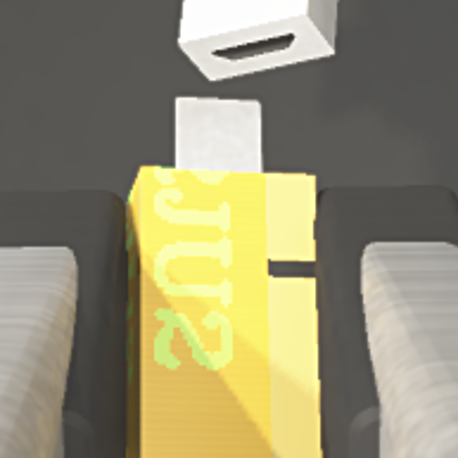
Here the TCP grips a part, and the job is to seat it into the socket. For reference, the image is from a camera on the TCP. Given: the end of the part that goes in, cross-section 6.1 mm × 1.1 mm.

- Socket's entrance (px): [256, 48]
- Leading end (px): [216, 101]
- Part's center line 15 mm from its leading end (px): [219, 305]
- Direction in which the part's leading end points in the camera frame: [-0.01, -0.95, 0.32]
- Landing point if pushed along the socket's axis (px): [222, 56]
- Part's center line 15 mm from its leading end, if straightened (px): [195, 290]
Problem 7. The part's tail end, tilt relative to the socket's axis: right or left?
Right
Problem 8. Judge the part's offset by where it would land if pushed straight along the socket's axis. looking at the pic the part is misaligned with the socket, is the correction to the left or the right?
to the right
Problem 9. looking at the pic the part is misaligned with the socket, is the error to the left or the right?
to the left
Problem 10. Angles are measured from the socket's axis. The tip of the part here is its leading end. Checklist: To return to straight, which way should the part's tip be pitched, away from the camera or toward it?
The tip should be pitched 10.8° away from the camera.
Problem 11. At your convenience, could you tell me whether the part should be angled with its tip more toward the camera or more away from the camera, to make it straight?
Away
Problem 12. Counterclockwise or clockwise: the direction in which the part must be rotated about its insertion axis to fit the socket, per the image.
counterclockwise
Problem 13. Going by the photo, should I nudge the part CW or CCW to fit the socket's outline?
Nudge it 38.7° CCW.
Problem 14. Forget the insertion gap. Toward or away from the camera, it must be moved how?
Toward the camera
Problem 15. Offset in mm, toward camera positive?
-1.4 mm
